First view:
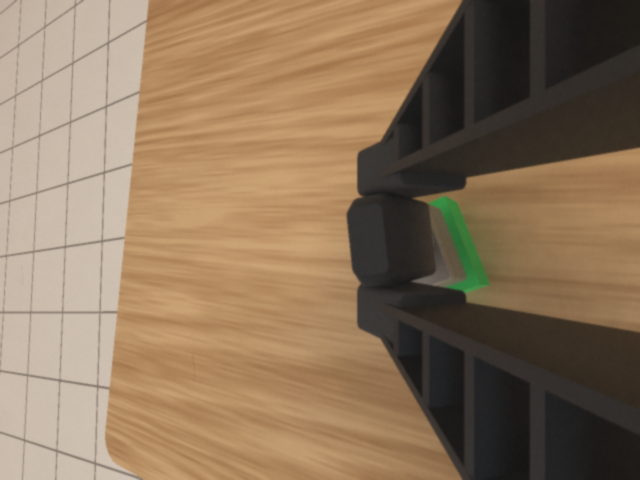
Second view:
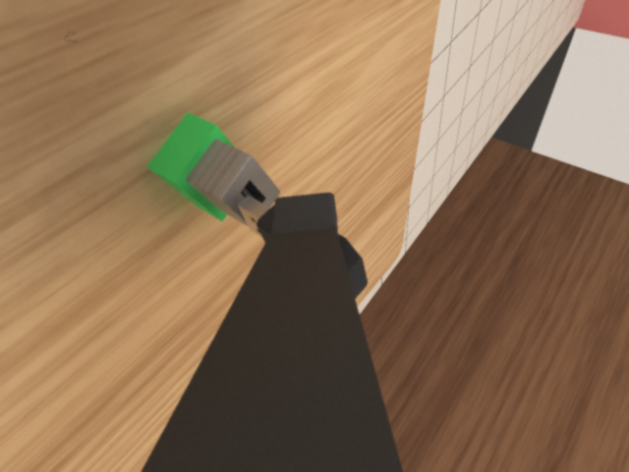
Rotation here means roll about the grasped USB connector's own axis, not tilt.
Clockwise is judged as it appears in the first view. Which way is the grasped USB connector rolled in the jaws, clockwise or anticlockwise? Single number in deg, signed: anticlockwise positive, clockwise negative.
+6.5
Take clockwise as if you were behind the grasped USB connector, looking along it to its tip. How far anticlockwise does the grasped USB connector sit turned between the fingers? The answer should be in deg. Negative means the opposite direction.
+6.5
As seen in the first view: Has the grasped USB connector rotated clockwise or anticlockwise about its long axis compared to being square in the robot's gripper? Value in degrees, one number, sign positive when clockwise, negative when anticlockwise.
-6.5
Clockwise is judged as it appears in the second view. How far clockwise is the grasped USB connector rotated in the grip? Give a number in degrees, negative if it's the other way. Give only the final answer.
-6.5
